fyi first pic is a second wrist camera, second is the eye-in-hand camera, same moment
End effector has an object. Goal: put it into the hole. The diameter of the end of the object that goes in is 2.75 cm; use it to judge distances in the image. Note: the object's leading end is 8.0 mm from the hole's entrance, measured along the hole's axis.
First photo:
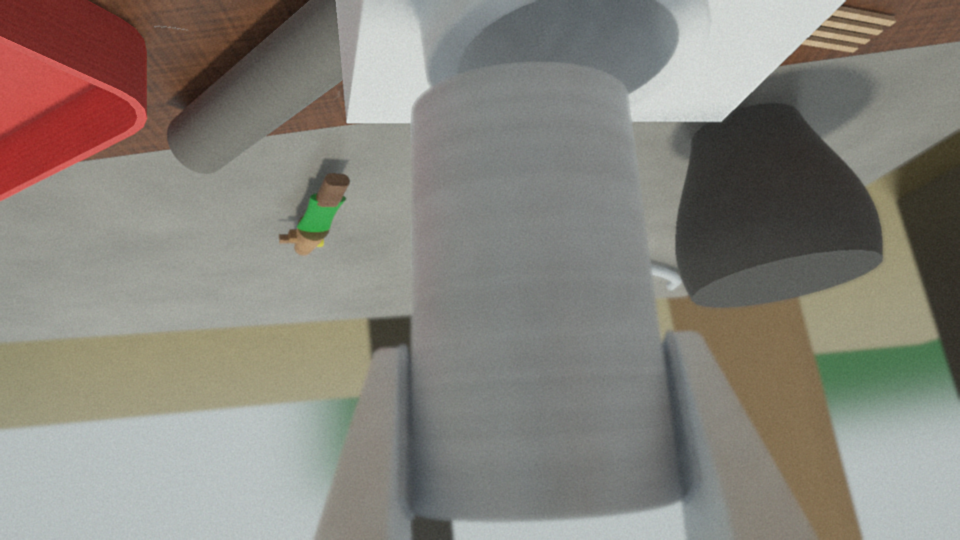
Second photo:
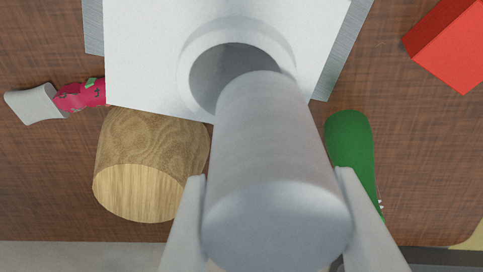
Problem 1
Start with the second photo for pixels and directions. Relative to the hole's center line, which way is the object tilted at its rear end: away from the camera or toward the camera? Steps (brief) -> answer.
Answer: Tip at (261, 111)
30 mm back along its center line: (269, 182)
If it were straight, that would be at (259, 193)
The difference has a component of 10.7 px toward the camera
At about 2.81 px/mm, that's 10.7 / 2.81 = 3.8 mm
Its rear end leans asin(3.8 / 30) = 7° that way, so its tip points away from the camera
Answer: toward
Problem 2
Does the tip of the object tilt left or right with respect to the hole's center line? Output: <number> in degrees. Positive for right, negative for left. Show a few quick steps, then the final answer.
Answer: Tip at (261, 111)
30 mm back along its center line: (269, 182)
If it were straight, that would be at (259, 193)
The difference has a component of 9.1 px right
At about 4.37 px/mm, that's 9.1 / 4.37 = 2.1 mm
Its rear end leans asin(2.1 / 30) = 4° that way, so its tip points left
Answer: -4
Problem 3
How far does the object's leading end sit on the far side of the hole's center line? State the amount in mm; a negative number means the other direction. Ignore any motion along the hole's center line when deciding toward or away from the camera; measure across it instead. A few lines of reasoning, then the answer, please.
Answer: The second photo: tip at (261, 111), hole at (235, 84)
The first photo: tip at (519, 110), hole at (567, 62)
Let g be the gap along the axis, d the offset away from the second photo's camera, and s the offset to the right in the second photo
s ≈ 7.8 mm
In the second photo it looks 6.8 mm out along the axis: 0.58 g + 0.81 d - 0.05 s = 6.8
In the first photo it looks 4.3 mm out along the axis: 0.86 g - 0.5 d - 0.14 s = 4.3
Solving: g = 8.1 mm, d = 3.1 mm
Answer: 3.1
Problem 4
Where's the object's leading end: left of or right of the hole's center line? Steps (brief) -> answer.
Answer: Tip at (261, 111), hole at (235, 84)
Gap along the axis ≈ 8.0 mm
Pushed straight in, it lands at (261, 94)
Its miss has a component of 25.9 px right
Scale that way ≈ 3.33 px/mm
Offset = 25.9 / 3.33 = 7.8 mm
Answer: right
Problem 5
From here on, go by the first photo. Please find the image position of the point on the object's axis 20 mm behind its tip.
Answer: (530, 274)
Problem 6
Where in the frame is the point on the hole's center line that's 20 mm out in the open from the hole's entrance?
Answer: (595, 205)
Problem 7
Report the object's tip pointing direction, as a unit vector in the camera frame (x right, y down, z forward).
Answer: [-0.06, -0.98, 0.18]
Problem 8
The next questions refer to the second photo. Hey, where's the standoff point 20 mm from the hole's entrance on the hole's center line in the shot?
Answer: (231, 129)
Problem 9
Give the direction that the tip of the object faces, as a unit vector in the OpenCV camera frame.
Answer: [-0.03, -0.59, 0.81]
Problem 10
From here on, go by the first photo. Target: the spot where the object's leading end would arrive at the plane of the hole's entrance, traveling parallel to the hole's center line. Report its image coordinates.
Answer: (509, 53)
